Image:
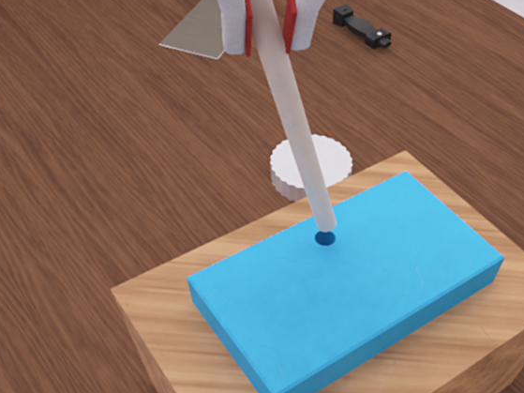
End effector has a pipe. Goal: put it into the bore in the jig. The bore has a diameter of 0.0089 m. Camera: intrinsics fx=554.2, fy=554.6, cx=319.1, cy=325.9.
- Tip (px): (326, 224)
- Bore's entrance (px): (325, 237)
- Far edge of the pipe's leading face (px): (327, 216)
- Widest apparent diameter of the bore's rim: 21 px
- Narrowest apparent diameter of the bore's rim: 16 px
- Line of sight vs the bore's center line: 43°
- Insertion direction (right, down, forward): [-0.04, 0.55, 0.83]
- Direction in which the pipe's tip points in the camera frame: [0.21, 0.48, 0.85]
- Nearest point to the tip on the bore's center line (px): (326, 218)
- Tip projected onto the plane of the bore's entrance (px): (325, 243)
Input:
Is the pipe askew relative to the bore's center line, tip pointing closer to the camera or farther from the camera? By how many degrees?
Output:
5° farther
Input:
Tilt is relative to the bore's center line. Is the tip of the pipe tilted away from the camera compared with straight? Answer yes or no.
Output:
yes
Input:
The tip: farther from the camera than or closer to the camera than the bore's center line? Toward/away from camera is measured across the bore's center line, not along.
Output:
Closer
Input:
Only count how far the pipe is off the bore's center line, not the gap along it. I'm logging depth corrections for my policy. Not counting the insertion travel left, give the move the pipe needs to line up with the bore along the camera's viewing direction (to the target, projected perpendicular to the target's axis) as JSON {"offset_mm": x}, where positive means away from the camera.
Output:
{"offset_mm": 3.1}
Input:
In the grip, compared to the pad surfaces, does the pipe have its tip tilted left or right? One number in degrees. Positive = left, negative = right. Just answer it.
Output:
-15
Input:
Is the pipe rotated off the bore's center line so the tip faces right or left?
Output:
Right
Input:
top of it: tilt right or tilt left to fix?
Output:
right
